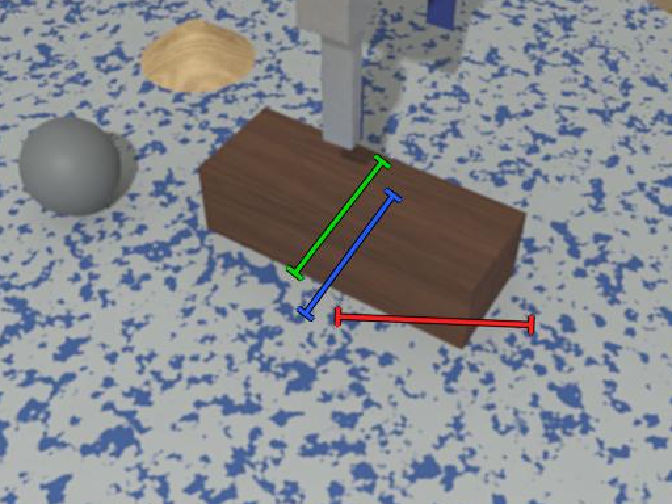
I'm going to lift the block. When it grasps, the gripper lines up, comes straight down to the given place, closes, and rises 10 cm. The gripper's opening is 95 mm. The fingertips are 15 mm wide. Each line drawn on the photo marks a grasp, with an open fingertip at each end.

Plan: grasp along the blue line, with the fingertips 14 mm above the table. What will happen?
It's held firmly, and lifts cleanly.
